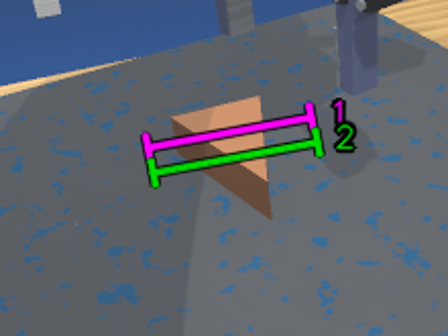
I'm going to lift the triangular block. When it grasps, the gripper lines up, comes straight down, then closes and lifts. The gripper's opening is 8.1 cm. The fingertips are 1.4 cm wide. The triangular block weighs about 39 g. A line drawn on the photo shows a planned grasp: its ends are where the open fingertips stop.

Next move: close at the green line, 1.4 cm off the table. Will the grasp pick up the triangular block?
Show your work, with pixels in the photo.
Open fingertips: (153, 173) and (317, 142)
Way in: clear.
The fingers overlap it by 0.8 cm from their tips.
Width at the pads: 2.6 cm
Once gripped, the pads press on it about 15° from head-on.
Weight: about 39 g
Center of mass: (233, 147), 1.5 cm horizontally from the middle of where it's gripped
The pads can hold that.
Answer: Yes.
